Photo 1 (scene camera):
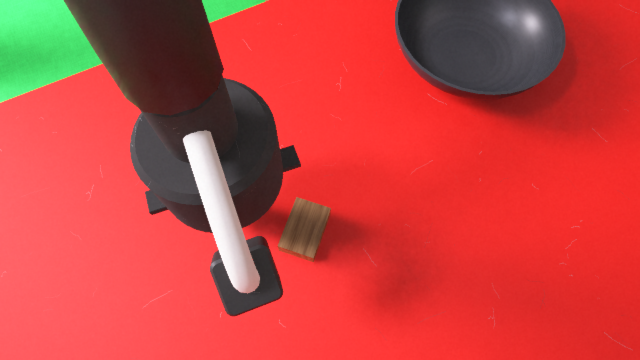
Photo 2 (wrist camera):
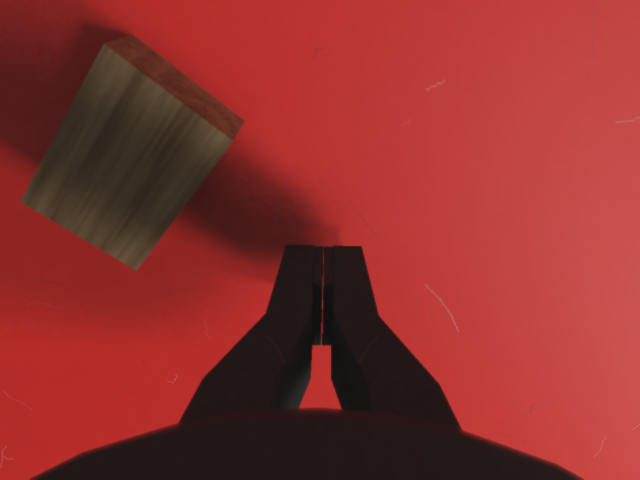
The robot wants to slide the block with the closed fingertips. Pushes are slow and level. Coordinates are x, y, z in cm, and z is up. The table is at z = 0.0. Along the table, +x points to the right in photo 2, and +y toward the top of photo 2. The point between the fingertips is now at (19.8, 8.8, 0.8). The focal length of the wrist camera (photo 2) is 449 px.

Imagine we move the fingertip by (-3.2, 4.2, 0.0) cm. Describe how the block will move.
It slides, and turns counterclockwise by about 40° (seen from above).
